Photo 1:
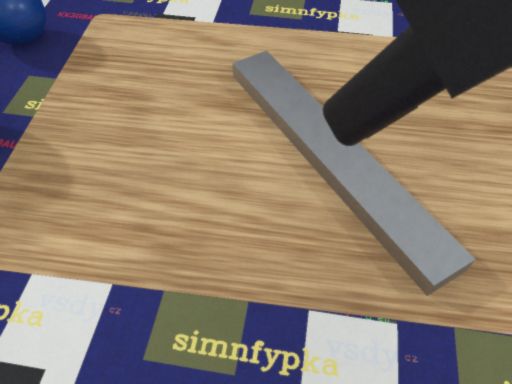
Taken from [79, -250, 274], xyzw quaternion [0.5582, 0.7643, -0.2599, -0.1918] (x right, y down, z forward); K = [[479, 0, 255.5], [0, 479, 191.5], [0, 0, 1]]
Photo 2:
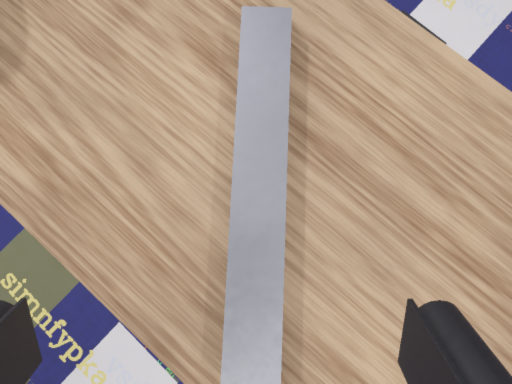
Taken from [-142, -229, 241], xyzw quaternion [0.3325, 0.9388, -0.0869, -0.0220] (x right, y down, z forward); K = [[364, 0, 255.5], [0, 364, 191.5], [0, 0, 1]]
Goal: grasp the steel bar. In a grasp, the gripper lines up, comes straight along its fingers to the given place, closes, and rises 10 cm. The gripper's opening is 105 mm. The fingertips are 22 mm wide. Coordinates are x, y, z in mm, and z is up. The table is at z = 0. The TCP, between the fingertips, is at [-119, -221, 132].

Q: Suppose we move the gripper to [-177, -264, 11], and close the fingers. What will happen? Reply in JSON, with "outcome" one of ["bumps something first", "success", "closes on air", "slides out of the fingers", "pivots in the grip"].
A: {"outcome": "success"}
